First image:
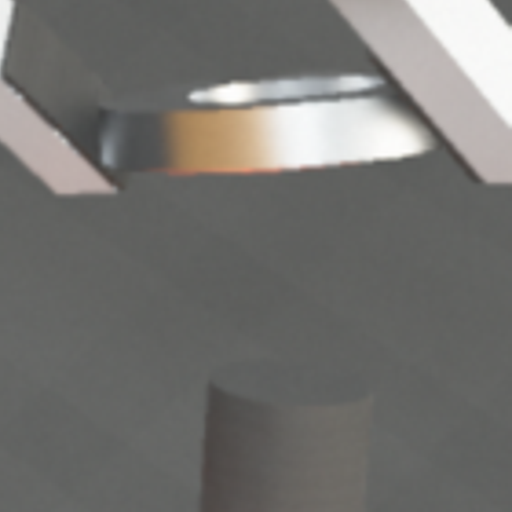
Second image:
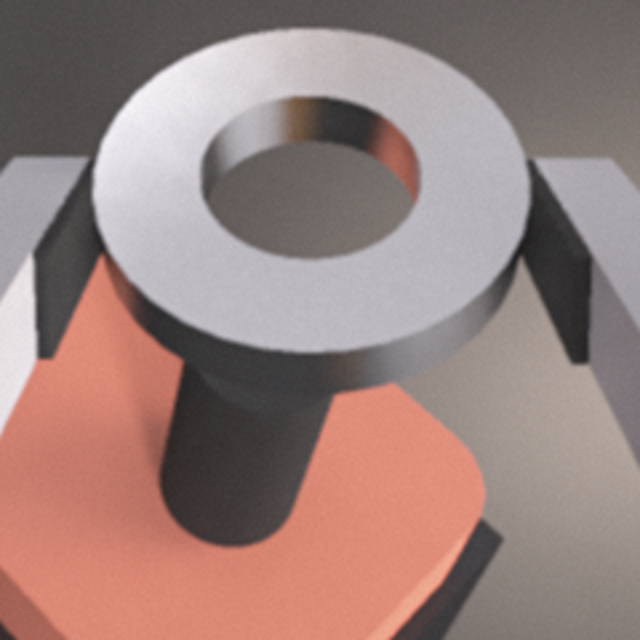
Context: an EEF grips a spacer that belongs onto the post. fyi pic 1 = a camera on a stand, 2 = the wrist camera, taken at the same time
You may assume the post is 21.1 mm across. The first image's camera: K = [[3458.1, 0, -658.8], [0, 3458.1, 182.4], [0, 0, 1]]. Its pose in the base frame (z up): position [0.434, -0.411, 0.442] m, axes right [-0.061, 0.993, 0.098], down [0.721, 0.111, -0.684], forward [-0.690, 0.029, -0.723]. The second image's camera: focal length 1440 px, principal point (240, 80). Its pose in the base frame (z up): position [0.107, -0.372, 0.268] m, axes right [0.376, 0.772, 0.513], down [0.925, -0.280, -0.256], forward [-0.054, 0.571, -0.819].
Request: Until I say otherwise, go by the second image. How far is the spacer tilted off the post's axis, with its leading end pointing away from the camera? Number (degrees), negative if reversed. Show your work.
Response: Leading end at (309, 219)
10 mm back along its center line: (309, 158)
If it were straight, that would be at (326, 162)
The difference has a component of 0.3 px further from the camera
At about 6.92 px/mm, that's 0.3 / 6.92 = 0.0 mm
Its back end leans asin(0.0 / 10) = 0° that way
Final answer: 0
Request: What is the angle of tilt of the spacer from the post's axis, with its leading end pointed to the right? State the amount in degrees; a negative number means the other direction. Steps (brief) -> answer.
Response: Leading end at (309, 219)
10 mm back along its center line: (309, 158)
If it were straight, that would be at (326, 162)
The difference has a component of 17.1 px to the left
At about 9.29 px/mm, that's 17.1 / 9.29 = 1.8 mm
Its back end leans asin(1.8 / 10) = 10° that way, so its leading end points to the right
Final answer: 10
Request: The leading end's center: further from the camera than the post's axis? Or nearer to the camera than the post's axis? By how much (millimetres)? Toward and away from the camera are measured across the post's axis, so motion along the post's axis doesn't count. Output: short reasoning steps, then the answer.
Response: The second image: leading end at (309, 219), post at (268, 342)
The first image: leading end at (290, 148), post at (290, 382)
Let g be the gap along the axis, d the offset away from the second image's camera, and s the offset to the right in the second image
s ≈ 0.6 mm
In the second image it looks 14.5 mm out along the axis: 0.56 g + 0.83 d = 14.5
In the first image it looks 30.1 mm out along the axis: 0.96 g + 0.23 d - 0.16 s = 30.1
Solving: g = 32.5 mm, d = -4.5 mm
Final answer: Nearer, 4.5 mm
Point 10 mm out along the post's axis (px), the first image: (295, 309)
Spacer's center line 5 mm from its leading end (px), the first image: (287, 109)
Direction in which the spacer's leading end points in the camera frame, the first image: [0.10, 0.99, 0.09]
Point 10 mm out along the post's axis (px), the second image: (281, 299)
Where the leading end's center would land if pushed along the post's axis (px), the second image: (264, 373)
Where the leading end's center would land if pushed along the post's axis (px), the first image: (272, 390)
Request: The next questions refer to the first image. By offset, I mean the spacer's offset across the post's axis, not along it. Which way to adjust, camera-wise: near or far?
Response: Far.
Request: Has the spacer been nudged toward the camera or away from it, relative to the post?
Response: Toward it
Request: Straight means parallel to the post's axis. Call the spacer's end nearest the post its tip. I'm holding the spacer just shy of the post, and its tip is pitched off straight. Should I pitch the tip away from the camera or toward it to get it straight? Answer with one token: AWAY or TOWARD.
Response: AWAY
